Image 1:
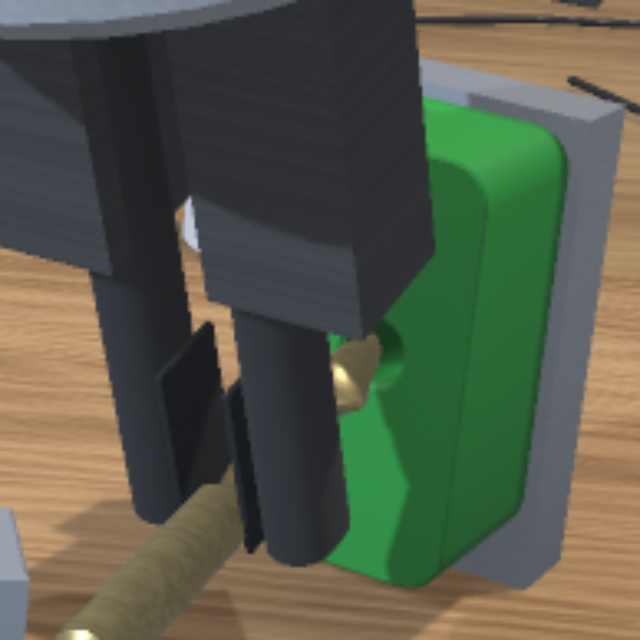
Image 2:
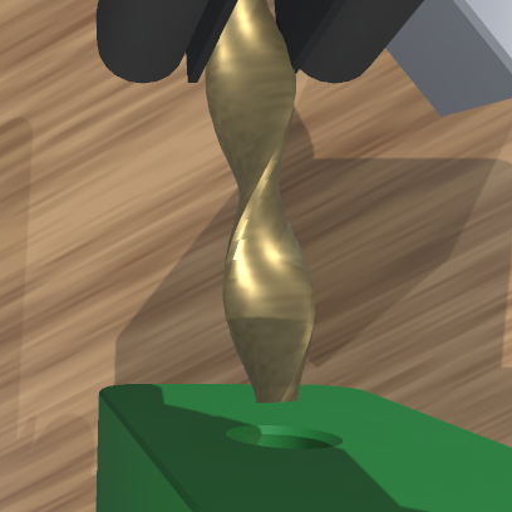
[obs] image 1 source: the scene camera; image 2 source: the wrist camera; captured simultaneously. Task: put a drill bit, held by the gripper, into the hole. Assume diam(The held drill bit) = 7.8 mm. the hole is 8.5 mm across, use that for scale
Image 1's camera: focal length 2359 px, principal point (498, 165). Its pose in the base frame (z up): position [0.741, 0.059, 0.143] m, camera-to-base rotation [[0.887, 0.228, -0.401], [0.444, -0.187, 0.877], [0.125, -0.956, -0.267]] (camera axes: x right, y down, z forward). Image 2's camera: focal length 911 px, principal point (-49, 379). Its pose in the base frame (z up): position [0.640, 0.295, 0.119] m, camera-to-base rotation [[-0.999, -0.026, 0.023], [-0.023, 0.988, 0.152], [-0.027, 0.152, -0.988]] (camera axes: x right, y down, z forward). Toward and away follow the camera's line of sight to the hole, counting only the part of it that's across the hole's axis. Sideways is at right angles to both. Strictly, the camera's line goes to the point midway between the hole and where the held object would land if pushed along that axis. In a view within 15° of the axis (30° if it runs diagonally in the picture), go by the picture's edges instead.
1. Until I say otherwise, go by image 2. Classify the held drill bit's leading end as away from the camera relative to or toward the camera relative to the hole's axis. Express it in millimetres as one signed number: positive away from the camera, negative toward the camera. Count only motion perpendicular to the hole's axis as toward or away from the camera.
-1
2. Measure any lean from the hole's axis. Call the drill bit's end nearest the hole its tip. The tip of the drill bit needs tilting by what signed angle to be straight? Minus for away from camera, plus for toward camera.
-8°
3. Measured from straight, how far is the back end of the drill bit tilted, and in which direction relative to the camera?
8°, away from the camera
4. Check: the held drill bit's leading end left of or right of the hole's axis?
Left
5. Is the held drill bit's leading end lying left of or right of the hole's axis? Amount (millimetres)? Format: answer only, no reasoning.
Left, 1 mm
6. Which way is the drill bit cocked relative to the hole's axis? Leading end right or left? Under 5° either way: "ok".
Right
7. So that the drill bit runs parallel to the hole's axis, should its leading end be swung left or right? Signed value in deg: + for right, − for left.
-8
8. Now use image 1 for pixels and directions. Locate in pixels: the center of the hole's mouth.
(372, 352)
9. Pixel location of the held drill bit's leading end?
(366, 358)
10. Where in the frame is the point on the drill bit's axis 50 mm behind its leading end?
(174, 565)
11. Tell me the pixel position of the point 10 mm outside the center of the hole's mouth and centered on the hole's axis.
(334, 373)
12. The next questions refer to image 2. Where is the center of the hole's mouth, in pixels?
(283, 436)
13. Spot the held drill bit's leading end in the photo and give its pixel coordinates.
(276, 401)
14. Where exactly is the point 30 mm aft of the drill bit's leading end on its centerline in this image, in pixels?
(249, 70)
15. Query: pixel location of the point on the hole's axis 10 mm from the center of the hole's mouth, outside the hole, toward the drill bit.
(289, 325)
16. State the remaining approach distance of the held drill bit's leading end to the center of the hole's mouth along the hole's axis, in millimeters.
3 mm
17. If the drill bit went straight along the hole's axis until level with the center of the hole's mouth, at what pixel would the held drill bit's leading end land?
(274, 437)
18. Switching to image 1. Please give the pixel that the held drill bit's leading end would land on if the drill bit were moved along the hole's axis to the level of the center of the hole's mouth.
(378, 351)
